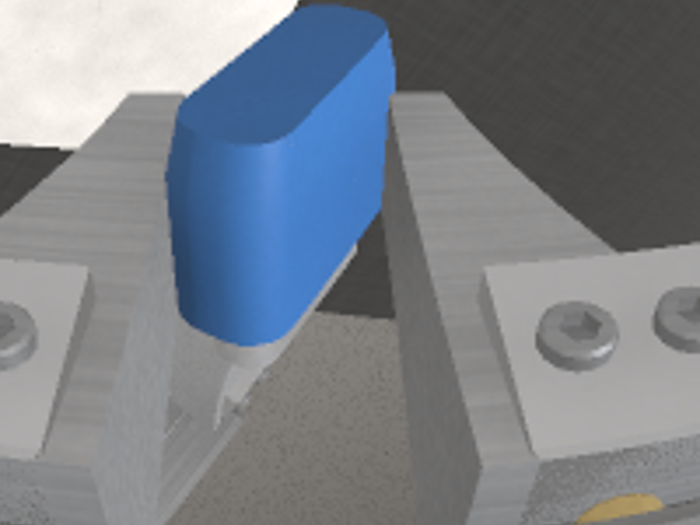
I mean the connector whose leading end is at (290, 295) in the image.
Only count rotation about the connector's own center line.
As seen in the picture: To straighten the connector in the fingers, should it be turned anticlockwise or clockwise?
Anticlockwise
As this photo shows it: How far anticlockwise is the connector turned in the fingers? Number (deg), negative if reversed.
-28
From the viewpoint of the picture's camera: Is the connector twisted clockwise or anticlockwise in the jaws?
Clockwise
